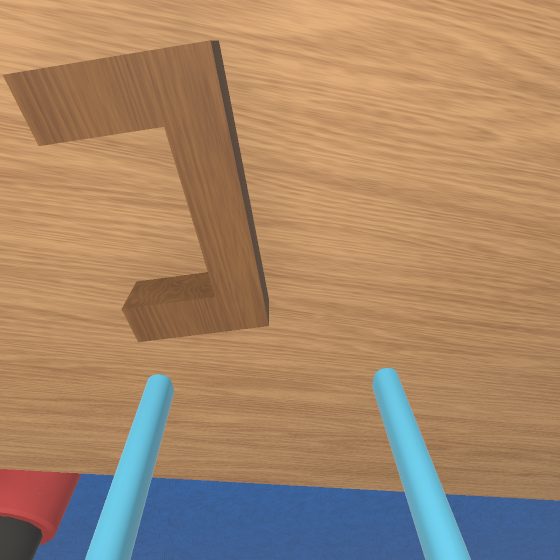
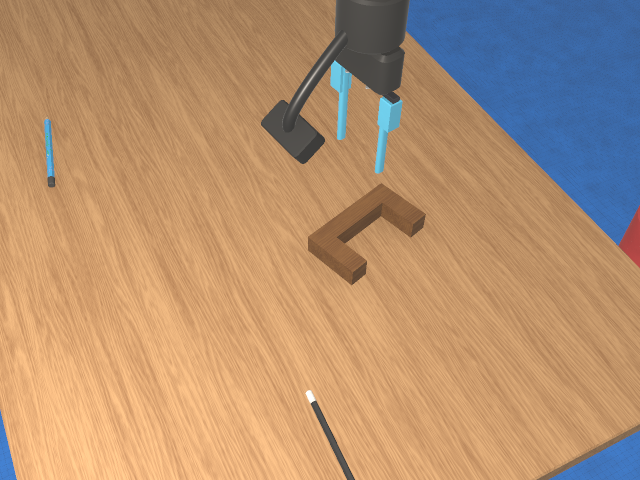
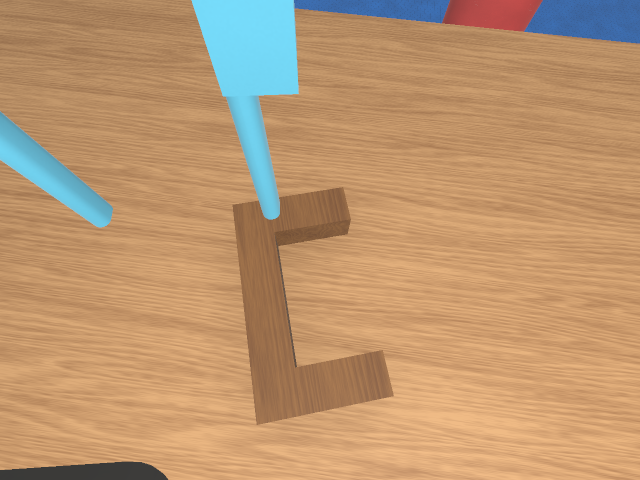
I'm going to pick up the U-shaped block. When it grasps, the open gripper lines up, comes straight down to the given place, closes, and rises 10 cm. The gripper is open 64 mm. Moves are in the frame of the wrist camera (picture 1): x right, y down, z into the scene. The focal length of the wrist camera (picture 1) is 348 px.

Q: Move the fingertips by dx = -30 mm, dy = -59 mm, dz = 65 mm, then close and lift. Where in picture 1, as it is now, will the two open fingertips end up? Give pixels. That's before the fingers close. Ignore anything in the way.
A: (154, 228) and (280, 225)

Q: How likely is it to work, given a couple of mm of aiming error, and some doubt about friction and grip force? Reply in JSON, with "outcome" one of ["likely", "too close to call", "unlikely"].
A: {"outcome": "likely"}
